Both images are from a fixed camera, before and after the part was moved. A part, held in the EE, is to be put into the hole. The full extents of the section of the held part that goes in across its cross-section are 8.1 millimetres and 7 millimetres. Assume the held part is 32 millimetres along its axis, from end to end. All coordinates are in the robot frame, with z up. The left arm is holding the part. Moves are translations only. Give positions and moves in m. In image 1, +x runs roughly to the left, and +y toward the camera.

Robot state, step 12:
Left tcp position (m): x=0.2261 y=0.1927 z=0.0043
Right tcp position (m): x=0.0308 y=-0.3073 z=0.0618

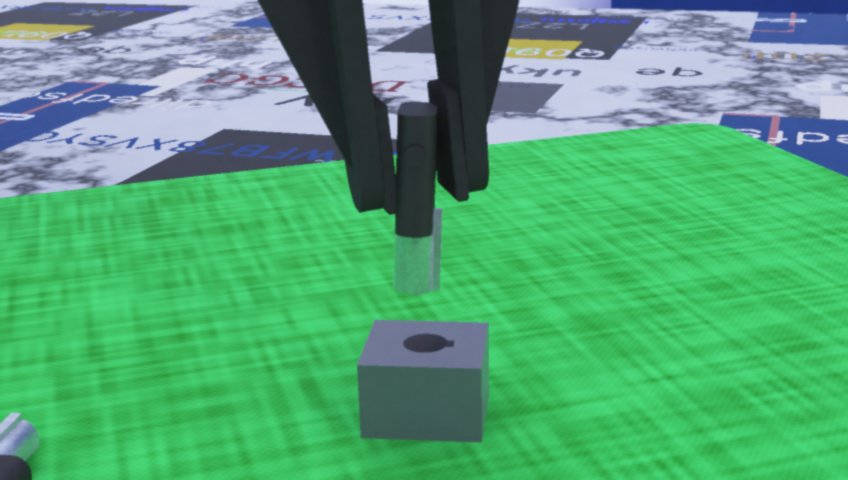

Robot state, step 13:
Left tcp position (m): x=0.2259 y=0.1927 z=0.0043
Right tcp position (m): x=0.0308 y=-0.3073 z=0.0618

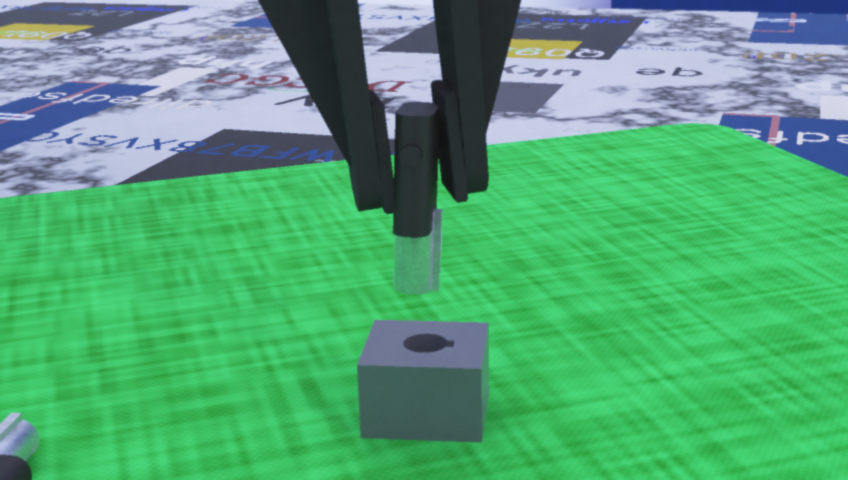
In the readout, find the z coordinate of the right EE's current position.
0.0618
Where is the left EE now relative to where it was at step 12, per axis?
x=-0.0002 y=0.0000 z=0.0000
